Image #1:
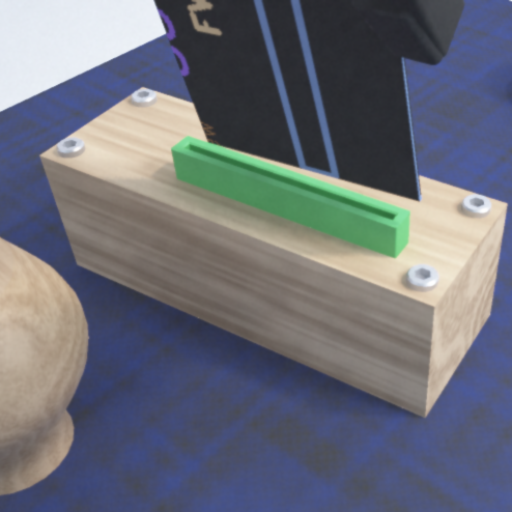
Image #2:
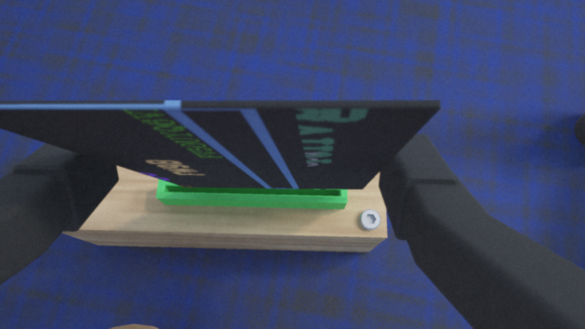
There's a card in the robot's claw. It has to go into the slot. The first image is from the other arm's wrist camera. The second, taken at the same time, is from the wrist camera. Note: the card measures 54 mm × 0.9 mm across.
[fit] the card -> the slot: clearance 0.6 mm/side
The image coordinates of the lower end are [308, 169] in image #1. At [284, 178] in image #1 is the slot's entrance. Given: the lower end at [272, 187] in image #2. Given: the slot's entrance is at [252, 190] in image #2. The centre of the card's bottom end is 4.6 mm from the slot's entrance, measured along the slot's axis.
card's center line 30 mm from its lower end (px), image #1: [276, 49]
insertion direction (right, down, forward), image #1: [0.00, 0.72, 0.70]
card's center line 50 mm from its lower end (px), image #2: [241, 160]
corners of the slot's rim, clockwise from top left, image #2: [165, 185], [339, 189], [339, 195], [165, 191]
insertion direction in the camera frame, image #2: [0.00, 0.32, 0.95]
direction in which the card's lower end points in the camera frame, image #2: [0.07, 0.15, 0.99]
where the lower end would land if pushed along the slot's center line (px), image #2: [273, 191]
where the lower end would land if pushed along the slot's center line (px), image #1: [309, 187]
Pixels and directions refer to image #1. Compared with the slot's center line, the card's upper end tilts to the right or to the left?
left
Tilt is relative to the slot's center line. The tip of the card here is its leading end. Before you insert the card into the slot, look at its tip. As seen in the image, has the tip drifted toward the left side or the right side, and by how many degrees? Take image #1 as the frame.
The right side, 8.8 degrees
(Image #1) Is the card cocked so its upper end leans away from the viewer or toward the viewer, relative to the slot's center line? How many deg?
toward, 6.2°
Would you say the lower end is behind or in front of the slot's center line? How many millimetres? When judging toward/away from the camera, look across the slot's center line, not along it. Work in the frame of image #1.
in front, 3.8 mm
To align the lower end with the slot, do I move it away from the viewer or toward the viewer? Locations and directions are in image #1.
away
